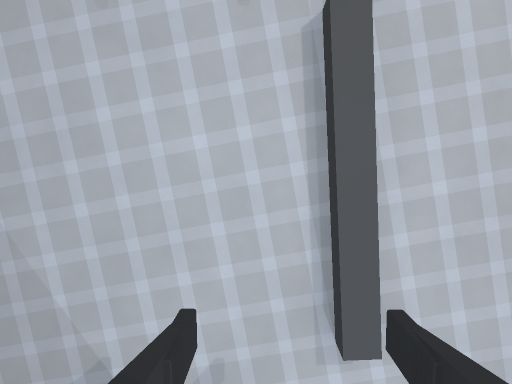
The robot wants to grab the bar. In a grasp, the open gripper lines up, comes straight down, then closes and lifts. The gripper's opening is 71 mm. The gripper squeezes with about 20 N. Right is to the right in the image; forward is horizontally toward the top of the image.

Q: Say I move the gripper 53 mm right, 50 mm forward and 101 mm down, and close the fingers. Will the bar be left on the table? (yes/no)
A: no

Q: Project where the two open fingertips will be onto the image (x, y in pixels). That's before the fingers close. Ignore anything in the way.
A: (303, 184) and (404, 184)

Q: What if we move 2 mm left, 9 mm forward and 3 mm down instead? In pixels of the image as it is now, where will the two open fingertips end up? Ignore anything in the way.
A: (194, 302) and (378, 303)

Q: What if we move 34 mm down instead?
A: (212, 291) and (356, 291)
